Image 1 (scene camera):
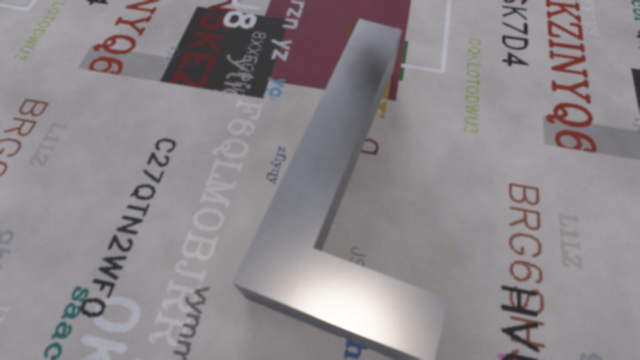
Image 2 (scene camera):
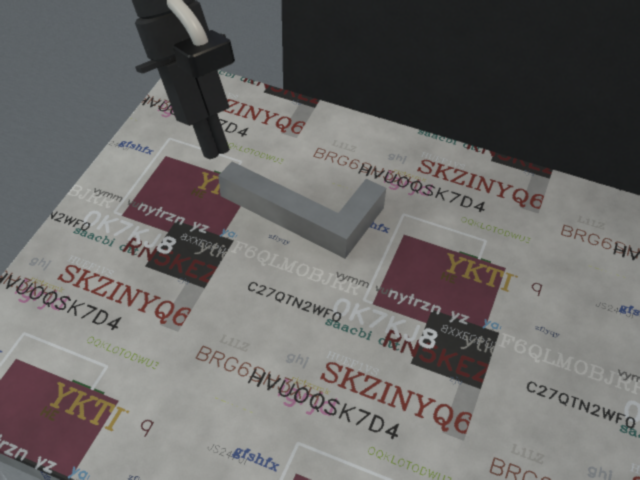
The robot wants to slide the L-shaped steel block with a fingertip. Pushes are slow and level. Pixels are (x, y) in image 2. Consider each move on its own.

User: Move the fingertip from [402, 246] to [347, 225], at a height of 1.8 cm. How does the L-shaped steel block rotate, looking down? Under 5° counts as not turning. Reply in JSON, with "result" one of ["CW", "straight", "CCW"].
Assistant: {"result": "straight"}

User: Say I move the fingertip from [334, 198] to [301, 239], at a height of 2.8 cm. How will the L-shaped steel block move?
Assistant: It slides, and turns clockwise by about 30° (seen from above).

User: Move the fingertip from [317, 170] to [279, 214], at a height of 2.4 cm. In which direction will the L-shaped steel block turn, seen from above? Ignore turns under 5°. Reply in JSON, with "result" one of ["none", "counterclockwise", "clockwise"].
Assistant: {"result": "counterclockwise"}

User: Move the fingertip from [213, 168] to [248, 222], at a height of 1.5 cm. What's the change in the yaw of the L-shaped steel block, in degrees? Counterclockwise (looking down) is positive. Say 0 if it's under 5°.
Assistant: 23

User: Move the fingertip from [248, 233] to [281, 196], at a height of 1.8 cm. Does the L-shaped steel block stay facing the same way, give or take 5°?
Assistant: No

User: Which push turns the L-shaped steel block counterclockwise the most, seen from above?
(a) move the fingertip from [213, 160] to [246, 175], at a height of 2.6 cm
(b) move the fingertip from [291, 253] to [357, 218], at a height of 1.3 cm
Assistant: (b)
